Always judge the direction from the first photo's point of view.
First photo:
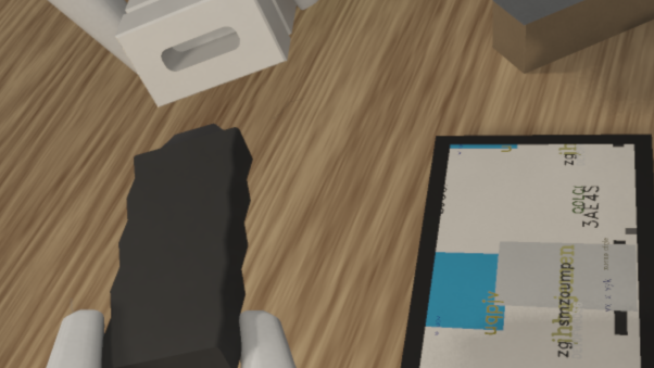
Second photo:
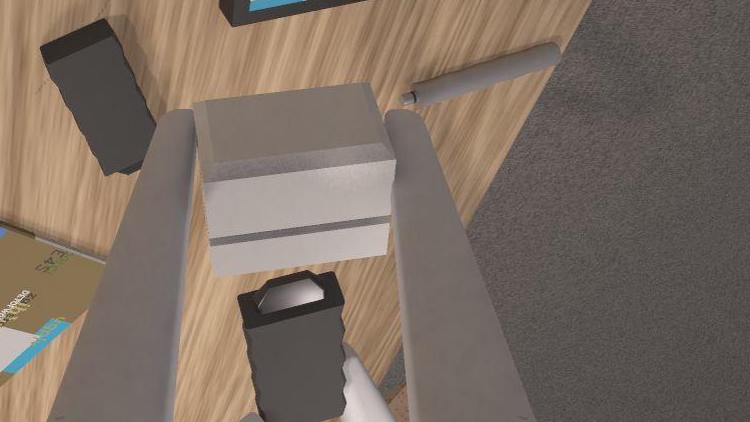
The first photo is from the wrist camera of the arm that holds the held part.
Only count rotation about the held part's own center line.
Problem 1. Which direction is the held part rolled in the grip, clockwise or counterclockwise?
Counterclockwise
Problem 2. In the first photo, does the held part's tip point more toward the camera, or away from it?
Away
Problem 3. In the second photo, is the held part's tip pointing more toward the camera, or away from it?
Toward
